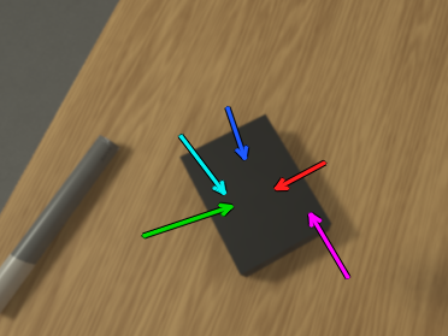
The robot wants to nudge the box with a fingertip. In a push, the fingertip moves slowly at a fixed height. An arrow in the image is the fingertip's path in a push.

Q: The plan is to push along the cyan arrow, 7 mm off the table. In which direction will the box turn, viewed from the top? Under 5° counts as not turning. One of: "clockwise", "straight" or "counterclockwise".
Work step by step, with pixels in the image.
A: The push goes from [181, 136] to [224, 192].
In the image, it goes mostly down.
The center of mass is at [256, 194].
The push's line passes left of the center of mass.
Pushing down, left of the center of mass, turns it counterclockwise.
Answer: counterclockwise
